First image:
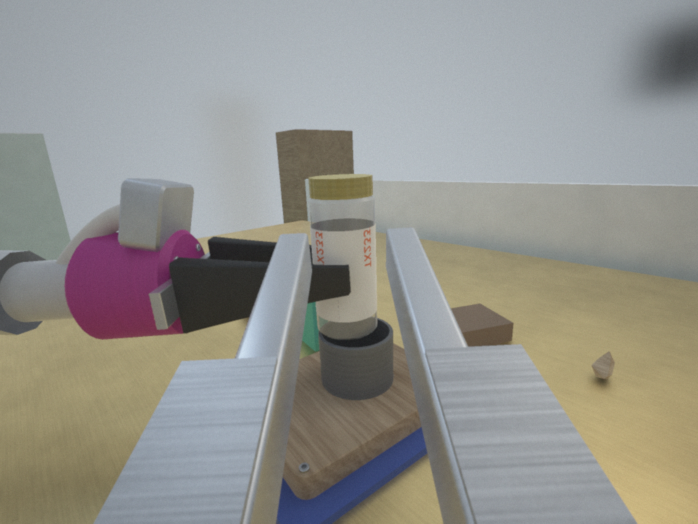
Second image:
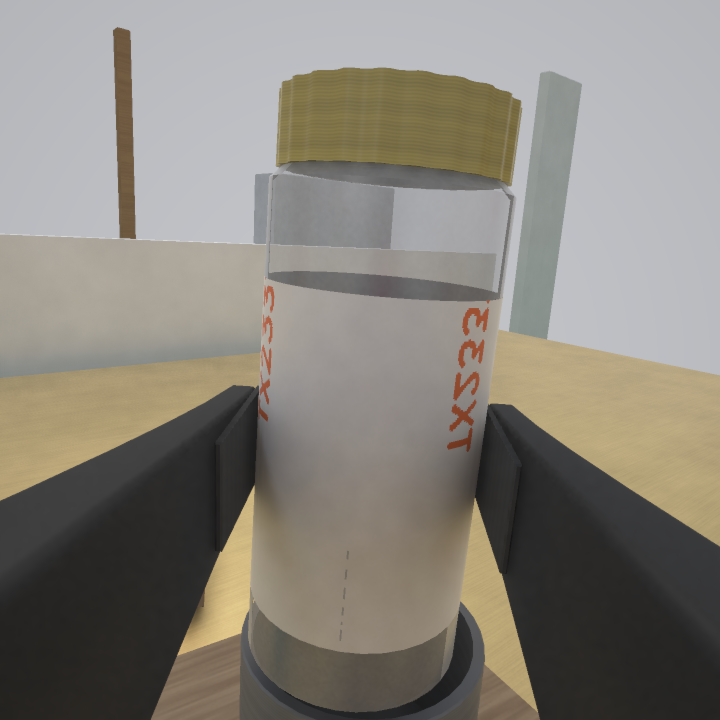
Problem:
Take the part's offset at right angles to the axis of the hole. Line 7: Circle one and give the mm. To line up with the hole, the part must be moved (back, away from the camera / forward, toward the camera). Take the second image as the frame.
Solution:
Back, away from the camera, 5.5 mm
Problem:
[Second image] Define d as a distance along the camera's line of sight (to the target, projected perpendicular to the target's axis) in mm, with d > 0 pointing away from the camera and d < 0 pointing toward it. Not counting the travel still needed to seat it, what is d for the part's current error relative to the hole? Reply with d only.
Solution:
-5.5
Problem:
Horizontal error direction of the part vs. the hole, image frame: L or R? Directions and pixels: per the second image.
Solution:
L
